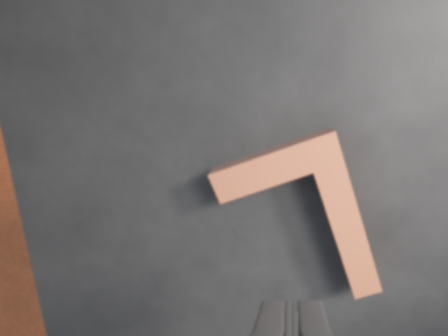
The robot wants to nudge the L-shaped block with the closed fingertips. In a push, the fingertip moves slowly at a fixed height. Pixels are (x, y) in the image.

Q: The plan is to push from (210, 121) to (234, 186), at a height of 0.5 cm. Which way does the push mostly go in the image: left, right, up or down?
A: down

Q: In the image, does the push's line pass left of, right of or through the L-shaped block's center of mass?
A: Left of it

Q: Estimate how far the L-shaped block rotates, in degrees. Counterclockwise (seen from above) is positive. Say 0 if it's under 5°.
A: 16
